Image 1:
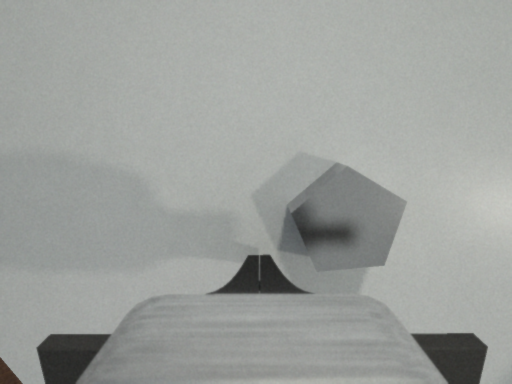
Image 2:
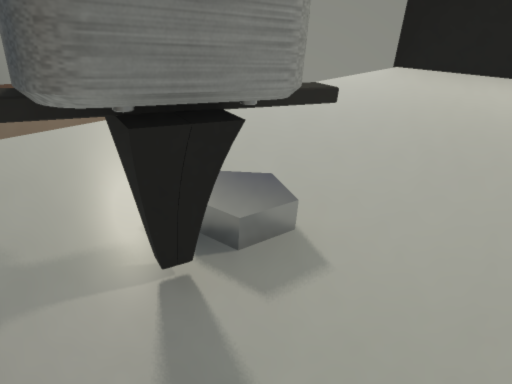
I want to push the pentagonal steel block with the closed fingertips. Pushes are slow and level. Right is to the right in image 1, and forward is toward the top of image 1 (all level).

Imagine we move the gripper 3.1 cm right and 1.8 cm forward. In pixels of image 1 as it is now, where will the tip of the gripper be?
(319, 229)

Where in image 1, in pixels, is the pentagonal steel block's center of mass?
(343, 219)

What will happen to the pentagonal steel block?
It slides along with almost no turn.

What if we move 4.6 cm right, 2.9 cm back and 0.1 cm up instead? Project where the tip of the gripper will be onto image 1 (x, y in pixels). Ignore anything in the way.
(342, 310)
